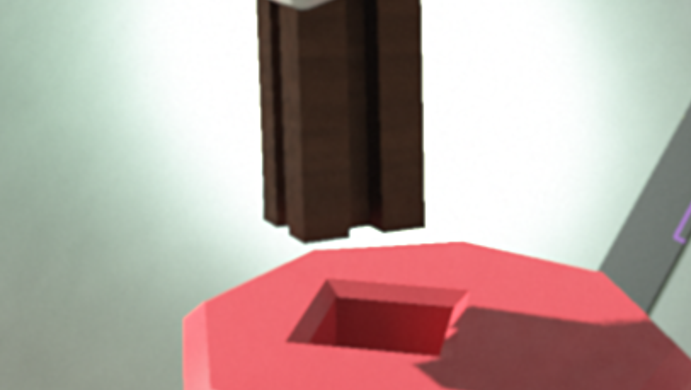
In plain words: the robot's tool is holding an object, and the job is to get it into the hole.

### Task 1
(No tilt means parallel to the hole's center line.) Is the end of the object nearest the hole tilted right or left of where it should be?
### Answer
right
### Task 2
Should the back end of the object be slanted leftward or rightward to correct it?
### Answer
It should be slanted rightward.
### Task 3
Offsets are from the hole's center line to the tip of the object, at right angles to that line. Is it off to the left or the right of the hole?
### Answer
left
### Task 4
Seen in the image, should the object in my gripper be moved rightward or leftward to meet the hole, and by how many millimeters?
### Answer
Rightward, 3 mm
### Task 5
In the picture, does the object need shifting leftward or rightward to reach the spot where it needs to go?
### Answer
It needs shifting rightward.
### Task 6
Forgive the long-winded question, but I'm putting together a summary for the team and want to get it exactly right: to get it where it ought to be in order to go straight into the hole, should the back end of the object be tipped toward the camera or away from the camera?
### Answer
Toward
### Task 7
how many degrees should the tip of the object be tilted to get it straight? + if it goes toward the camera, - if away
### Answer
-7.4°
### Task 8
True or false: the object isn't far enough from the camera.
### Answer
True
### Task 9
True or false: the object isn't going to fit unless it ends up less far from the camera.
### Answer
False
